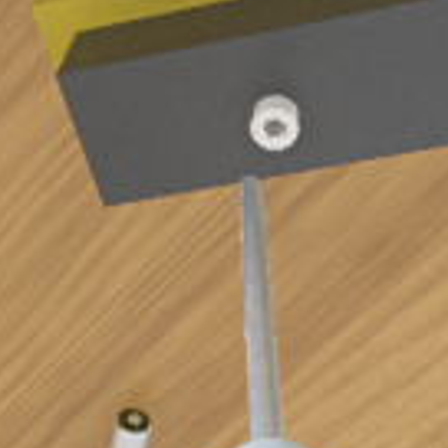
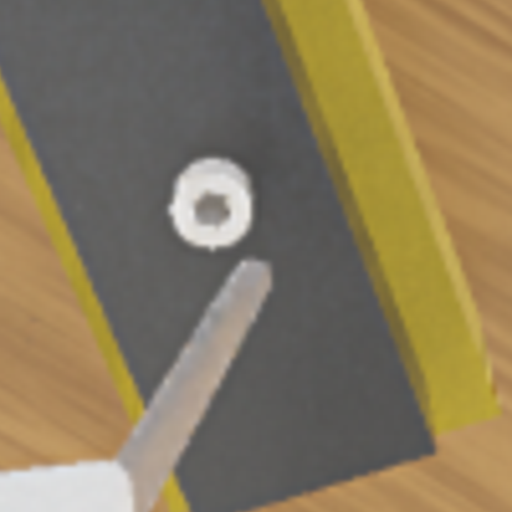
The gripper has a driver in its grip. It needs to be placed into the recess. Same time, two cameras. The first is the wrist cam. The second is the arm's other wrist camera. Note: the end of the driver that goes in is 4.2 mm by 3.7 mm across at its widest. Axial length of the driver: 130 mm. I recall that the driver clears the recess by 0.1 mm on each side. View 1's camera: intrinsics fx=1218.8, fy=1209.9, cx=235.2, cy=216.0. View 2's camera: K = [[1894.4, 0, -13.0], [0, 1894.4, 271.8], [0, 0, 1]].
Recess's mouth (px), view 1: (274,129)
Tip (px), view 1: (250,184)
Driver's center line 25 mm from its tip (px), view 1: (254,247)
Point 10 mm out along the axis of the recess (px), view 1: (270,155)
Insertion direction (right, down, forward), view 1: [0.09, -0.54, 0.84]
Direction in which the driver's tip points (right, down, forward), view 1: [-0.02, -0.44, 0.90]
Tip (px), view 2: (253,276)
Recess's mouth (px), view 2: (211,210)
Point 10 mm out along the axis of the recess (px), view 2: (207,239)
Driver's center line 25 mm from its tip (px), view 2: (213,345)
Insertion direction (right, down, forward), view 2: [0.15, -0.35, 0.92]
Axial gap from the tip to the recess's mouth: 13 mm
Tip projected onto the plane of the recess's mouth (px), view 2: (256,235)
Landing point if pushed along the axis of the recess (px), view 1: (255,149)
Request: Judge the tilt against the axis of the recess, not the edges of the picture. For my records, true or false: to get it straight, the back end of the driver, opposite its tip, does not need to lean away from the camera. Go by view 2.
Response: False
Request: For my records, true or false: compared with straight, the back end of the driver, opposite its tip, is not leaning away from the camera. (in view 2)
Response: True
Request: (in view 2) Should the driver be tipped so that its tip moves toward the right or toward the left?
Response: Its tip should move toward the left.
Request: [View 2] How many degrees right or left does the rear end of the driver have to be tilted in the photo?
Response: 8° right.
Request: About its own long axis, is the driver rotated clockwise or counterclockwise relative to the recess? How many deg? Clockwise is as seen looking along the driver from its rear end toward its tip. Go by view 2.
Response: Unclear from this view: somewhere between 17° clockwise and 17° counterclockwise. A closer look or another angle would help.
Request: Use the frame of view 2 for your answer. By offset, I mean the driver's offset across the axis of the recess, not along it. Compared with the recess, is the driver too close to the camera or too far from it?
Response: Too far
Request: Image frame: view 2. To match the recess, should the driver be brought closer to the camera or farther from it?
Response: Closer
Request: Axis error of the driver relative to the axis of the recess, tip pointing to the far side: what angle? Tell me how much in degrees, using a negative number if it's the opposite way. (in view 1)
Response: 7
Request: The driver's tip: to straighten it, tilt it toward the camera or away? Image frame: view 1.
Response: Toward, by 7°.
